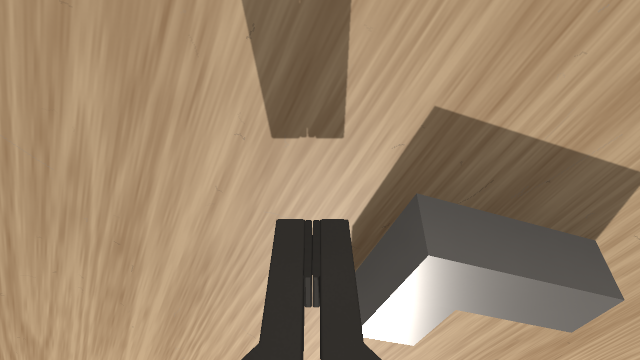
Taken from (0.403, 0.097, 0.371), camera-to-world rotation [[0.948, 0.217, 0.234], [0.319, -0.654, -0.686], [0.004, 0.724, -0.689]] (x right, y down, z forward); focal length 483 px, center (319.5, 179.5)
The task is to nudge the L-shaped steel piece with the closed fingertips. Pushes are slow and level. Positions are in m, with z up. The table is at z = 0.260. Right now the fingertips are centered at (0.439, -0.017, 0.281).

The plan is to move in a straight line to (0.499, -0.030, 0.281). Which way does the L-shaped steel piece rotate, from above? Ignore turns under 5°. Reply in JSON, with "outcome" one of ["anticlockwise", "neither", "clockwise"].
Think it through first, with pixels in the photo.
The push goes from (312, 236) to (459, 289).
In the photo, it goes mostly right.
The center of mass is at (468, 274). Projected to the push's height, it's at (473, 294).
The push's line passes through the center of mass.
Pushing right, through the center of mass, slides it with almost no turn.
Answer: {"outcome": "neither"}

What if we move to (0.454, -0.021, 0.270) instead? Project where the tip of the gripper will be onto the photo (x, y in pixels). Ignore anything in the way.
(349, 224)
